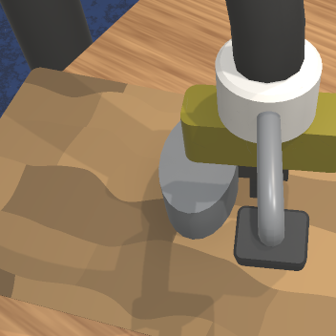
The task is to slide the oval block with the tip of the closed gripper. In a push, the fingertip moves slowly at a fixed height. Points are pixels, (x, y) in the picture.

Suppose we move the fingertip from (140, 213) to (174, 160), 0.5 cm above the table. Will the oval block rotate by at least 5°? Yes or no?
Yes
